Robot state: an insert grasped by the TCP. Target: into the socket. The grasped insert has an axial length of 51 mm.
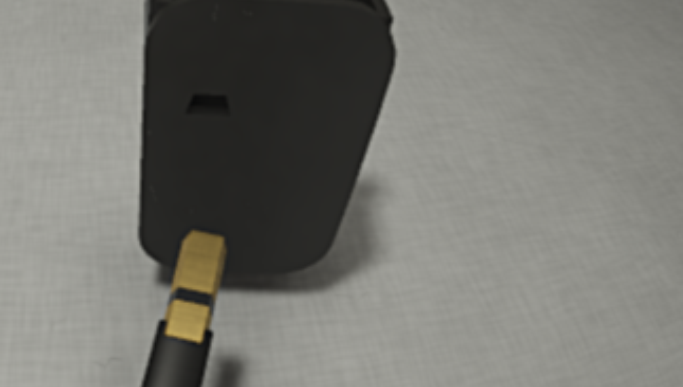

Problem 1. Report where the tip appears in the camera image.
(206, 239)
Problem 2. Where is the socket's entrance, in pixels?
(208, 104)
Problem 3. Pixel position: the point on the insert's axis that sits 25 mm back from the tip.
(177, 363)
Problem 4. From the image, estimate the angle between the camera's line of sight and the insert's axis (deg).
61°
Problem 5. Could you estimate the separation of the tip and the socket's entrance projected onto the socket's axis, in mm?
27.3 mm
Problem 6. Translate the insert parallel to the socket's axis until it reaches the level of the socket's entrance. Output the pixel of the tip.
(205, 139)
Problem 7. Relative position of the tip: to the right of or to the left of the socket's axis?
left
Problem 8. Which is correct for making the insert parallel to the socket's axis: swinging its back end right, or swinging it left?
right
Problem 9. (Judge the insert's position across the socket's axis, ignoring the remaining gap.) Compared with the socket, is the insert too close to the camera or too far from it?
Too far
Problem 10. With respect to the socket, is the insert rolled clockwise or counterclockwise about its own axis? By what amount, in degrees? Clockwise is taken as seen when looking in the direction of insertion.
clockwise, 1°
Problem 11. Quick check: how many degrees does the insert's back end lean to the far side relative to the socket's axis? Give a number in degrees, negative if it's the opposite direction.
8
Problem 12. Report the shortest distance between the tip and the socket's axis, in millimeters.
9.9 mm
